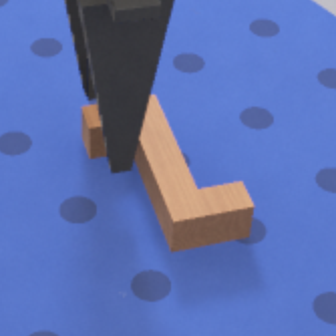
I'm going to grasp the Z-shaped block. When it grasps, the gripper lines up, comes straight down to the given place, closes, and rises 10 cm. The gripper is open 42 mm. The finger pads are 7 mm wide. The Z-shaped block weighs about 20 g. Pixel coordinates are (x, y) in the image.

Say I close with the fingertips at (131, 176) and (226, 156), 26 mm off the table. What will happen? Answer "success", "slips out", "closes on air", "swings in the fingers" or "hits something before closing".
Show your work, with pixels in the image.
Way in: clear.
Between the pads: nothing. They close 7 mm short of it.
Answer: closes on air
